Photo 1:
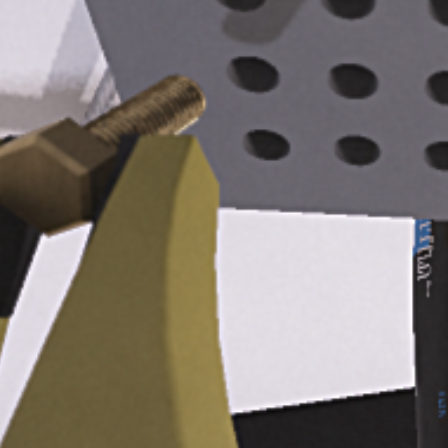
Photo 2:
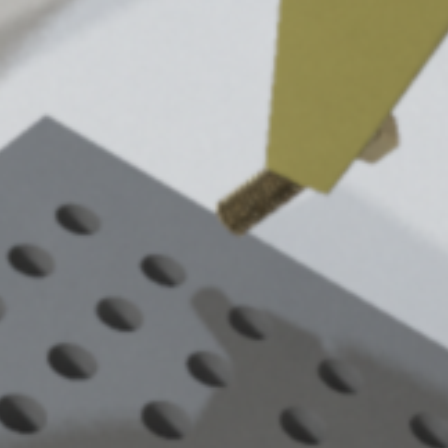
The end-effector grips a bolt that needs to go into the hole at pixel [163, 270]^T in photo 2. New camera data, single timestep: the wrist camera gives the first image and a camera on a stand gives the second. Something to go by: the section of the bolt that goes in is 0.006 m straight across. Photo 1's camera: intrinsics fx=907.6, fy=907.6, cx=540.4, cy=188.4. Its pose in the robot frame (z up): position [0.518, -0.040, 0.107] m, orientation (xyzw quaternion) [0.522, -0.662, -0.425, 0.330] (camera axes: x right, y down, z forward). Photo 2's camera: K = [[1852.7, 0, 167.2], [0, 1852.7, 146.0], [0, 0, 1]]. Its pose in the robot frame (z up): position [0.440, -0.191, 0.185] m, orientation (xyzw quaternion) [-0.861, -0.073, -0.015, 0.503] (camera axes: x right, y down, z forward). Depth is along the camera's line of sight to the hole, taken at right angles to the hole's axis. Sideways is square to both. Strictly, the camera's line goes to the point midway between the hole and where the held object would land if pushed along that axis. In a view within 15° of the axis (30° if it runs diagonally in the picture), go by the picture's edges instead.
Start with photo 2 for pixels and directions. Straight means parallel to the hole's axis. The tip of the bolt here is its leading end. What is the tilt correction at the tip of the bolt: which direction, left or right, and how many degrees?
Right, 29°
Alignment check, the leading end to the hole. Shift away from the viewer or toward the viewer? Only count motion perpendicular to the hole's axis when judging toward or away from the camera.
Toward
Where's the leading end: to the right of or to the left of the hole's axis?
Right
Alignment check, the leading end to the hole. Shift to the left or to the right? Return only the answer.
Left
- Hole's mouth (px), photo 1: (253, 74)
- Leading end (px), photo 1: (183, 97)
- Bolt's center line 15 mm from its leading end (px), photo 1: (110, 144)
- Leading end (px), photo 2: (229, 219)
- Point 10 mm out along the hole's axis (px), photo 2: (185, 215)
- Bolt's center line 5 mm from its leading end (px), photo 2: (256, 199)
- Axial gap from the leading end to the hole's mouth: 8.7 mm
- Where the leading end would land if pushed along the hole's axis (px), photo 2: (209, 266)
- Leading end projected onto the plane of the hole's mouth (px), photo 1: (198, 46)
